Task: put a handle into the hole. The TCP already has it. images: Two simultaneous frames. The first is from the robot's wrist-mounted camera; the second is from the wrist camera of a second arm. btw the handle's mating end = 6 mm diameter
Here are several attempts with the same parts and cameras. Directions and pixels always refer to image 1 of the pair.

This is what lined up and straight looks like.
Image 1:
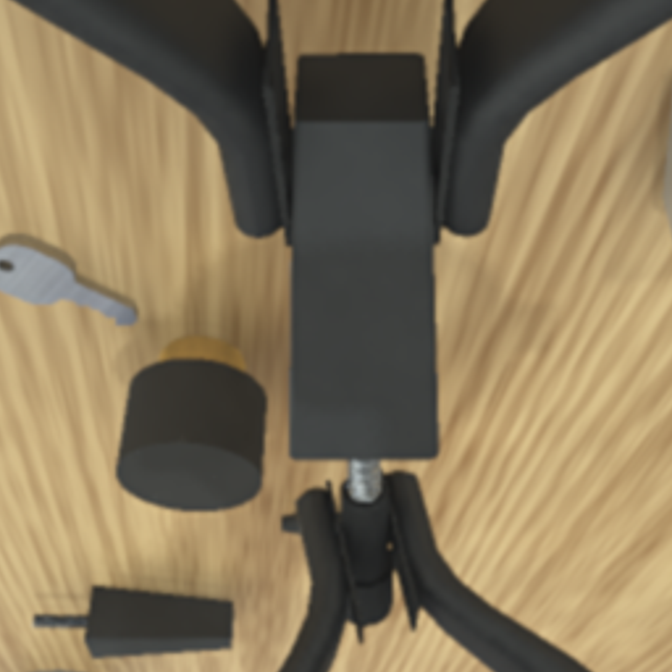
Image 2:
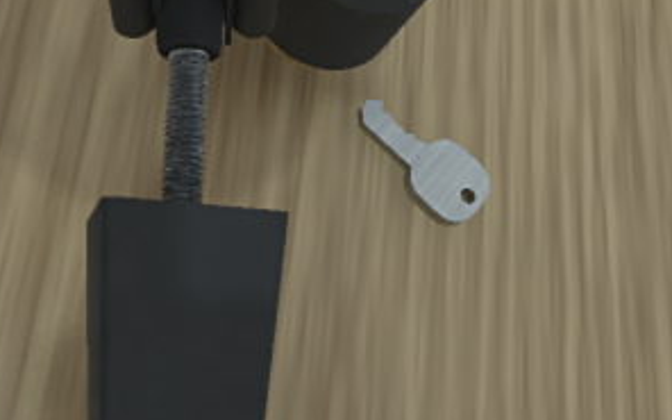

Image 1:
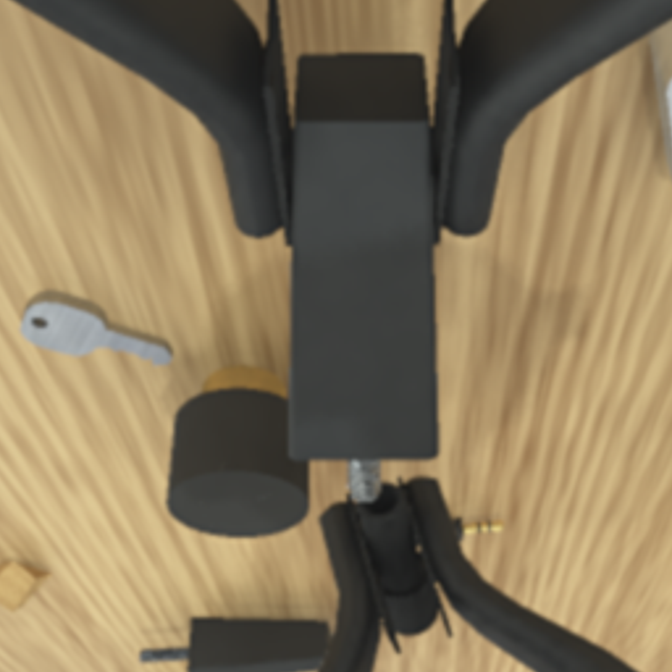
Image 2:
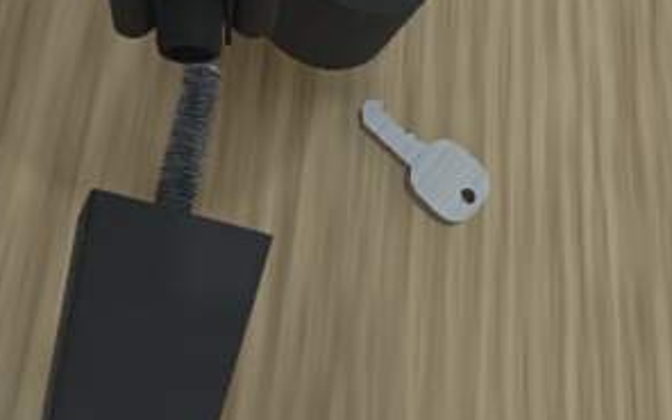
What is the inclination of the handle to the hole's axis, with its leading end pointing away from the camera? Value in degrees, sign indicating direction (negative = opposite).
2.9

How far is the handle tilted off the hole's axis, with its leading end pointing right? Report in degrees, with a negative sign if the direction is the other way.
-9.6

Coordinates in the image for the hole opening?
[380, 500]

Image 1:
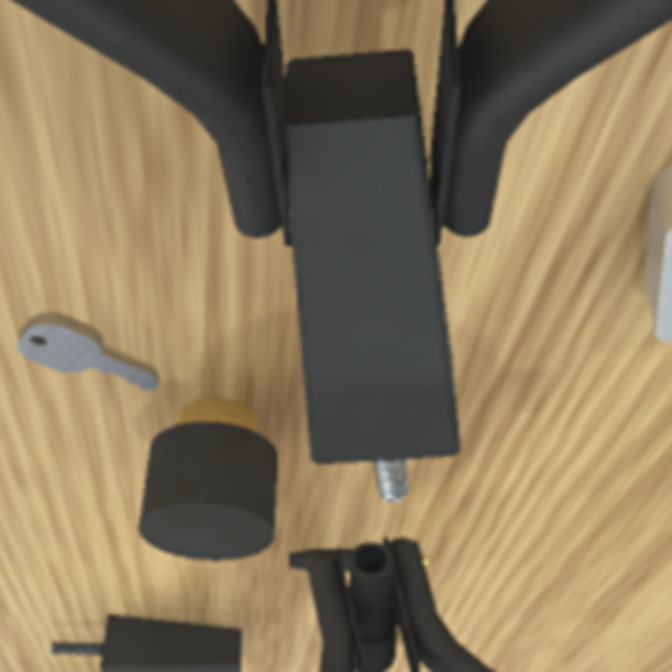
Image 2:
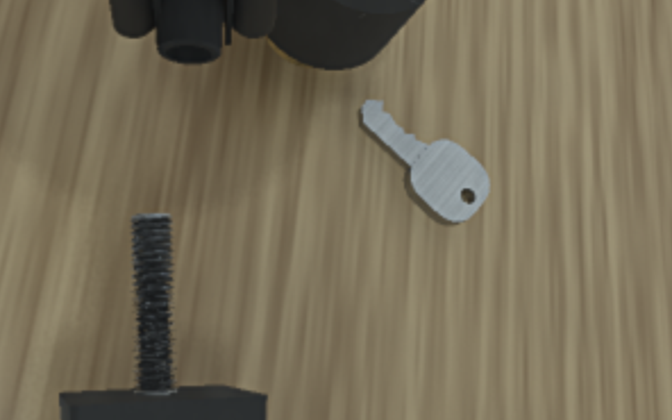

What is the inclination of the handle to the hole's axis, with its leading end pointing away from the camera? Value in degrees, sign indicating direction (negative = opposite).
-0.2

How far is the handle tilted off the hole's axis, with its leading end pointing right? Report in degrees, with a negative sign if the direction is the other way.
4.8

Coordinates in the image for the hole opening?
[370, 559]

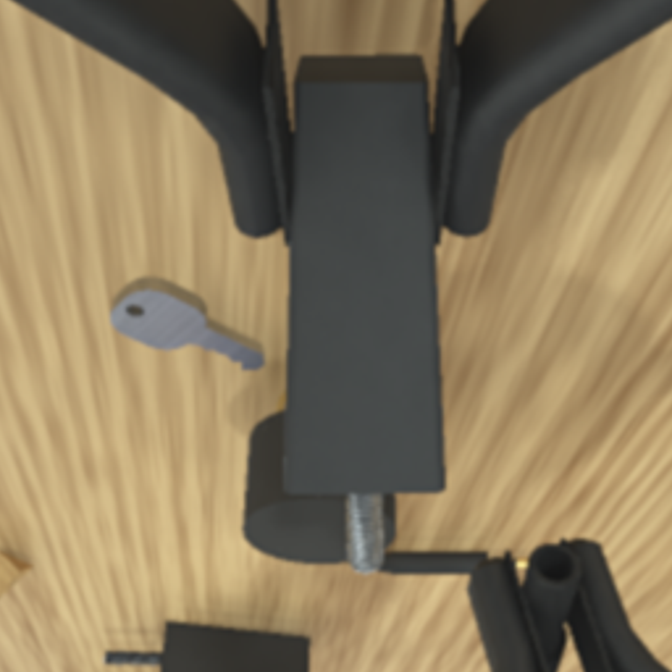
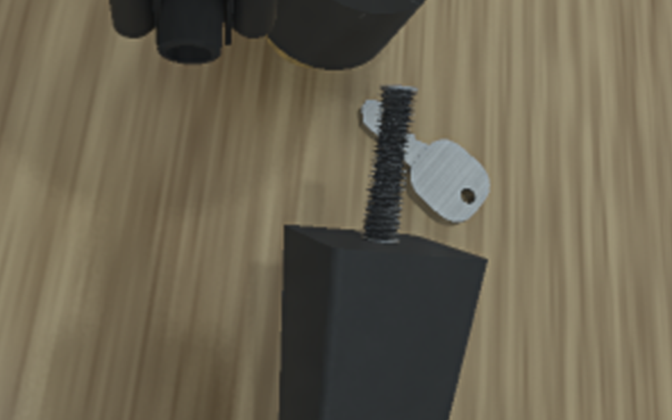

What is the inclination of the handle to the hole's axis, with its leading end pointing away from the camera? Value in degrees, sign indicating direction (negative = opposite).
-16.0

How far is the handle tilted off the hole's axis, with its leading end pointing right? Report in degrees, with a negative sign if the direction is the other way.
3.1

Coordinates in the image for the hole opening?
[555, 564]
